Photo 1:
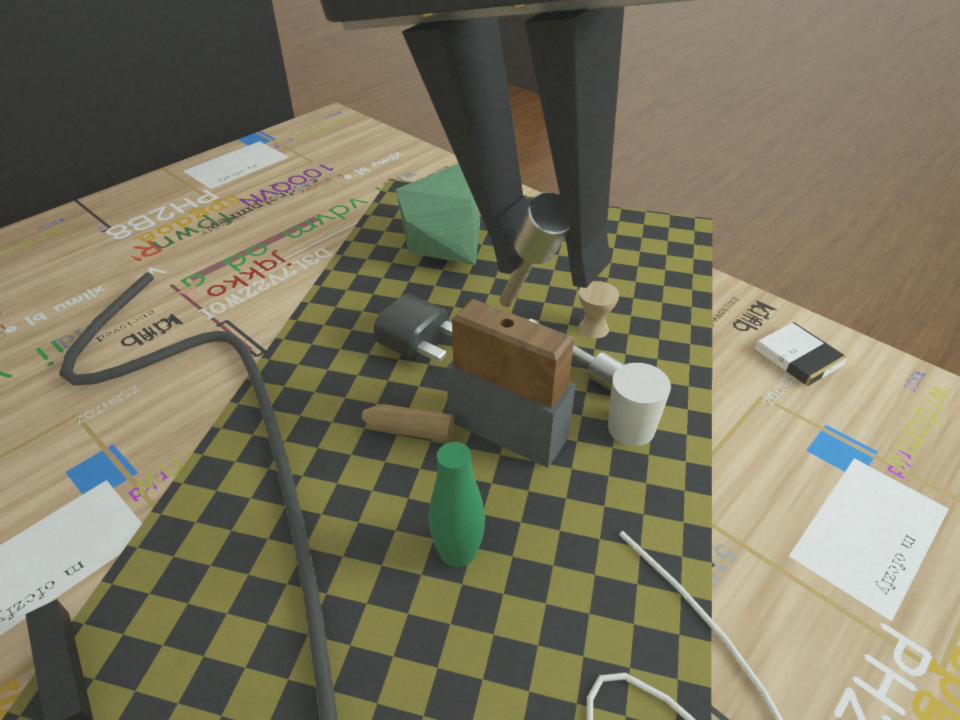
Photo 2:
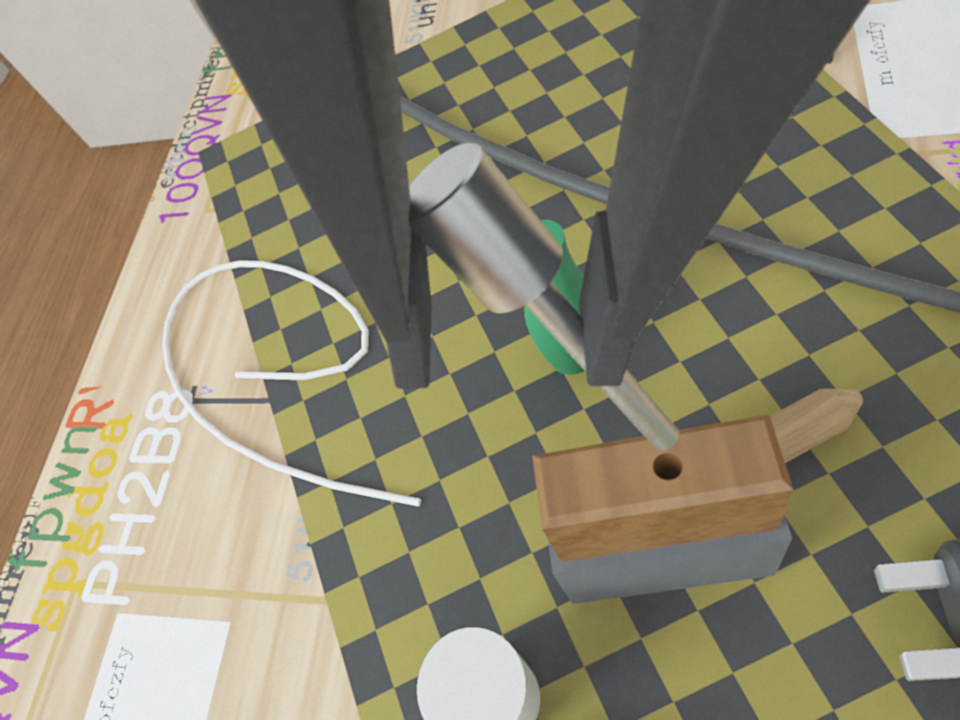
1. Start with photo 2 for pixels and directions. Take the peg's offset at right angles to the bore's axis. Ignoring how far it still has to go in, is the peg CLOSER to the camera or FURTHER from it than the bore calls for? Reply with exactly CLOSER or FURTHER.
FURTHER
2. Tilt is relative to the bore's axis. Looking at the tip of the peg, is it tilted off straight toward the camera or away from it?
Toward
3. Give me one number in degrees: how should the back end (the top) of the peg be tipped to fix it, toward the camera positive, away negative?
+15°
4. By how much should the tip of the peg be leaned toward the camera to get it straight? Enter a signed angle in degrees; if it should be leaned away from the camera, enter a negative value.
-15°
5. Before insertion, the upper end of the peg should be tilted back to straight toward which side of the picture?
Right
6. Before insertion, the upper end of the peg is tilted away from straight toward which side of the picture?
Left
